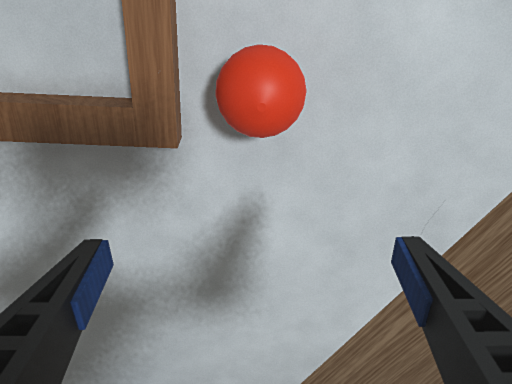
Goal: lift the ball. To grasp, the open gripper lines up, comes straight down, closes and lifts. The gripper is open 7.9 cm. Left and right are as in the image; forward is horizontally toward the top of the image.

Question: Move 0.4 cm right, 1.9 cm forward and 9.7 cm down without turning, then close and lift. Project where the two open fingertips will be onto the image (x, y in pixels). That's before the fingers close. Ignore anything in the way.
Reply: (174, 85) and (347, 83)

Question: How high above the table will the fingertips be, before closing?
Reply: 2.5 cm

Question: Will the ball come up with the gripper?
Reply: Yes.

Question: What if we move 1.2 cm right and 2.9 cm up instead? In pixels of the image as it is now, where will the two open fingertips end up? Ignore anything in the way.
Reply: (127, 335) and (485, 332)

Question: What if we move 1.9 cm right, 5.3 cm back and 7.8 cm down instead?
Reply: (211, 238) and (368, 236)

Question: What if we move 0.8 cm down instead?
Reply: (119, 234) and (384, 231)

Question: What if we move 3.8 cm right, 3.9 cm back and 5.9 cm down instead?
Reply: (249, 236) and (425, 235)
